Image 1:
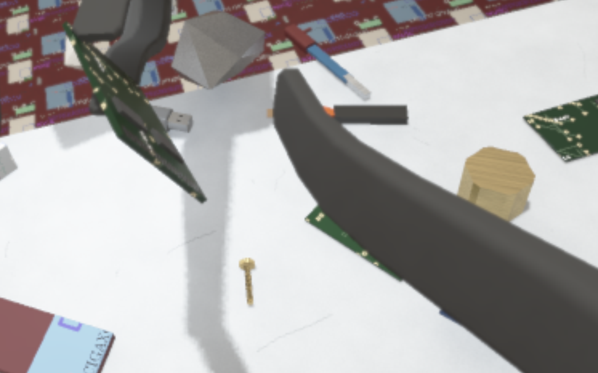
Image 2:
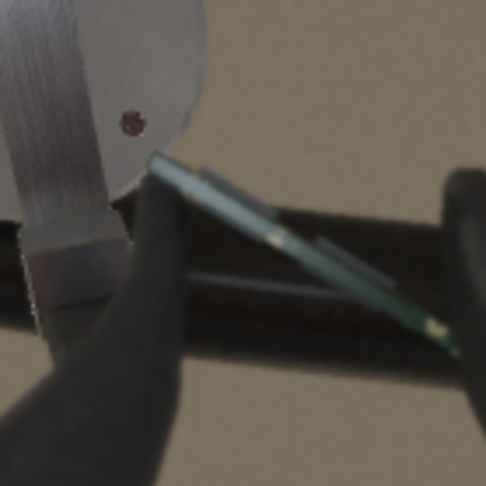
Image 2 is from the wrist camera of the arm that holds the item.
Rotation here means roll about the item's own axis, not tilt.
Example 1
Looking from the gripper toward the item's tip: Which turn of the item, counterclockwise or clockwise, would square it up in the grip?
counterclockwise
